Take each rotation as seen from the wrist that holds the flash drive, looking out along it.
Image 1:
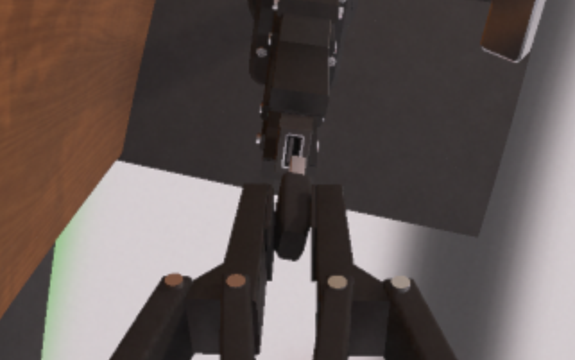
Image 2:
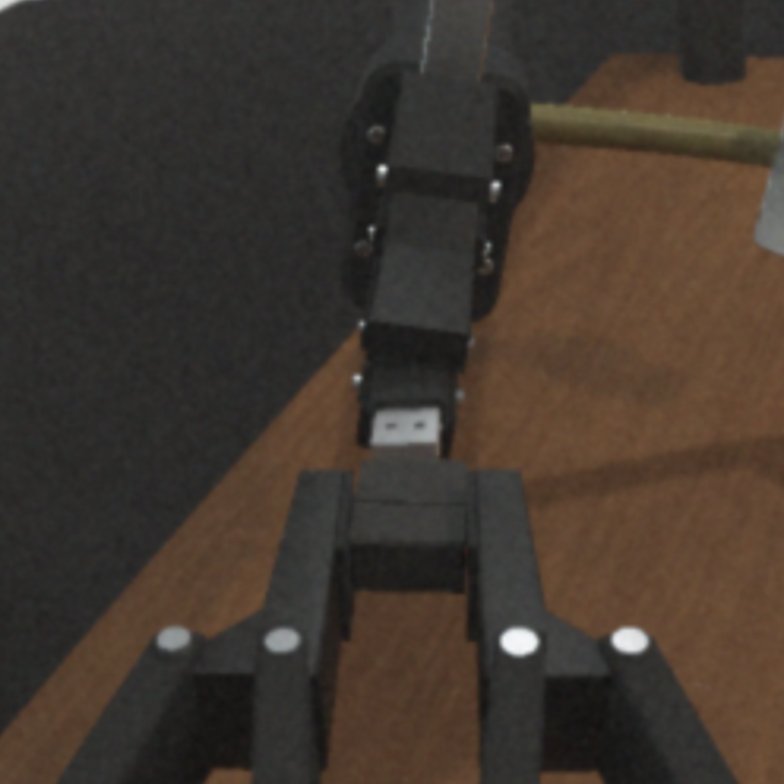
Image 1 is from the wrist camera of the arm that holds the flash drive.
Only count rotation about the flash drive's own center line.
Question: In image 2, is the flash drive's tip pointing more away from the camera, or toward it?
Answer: toward

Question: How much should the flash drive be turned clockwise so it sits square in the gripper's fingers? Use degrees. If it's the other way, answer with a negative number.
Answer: -11.7
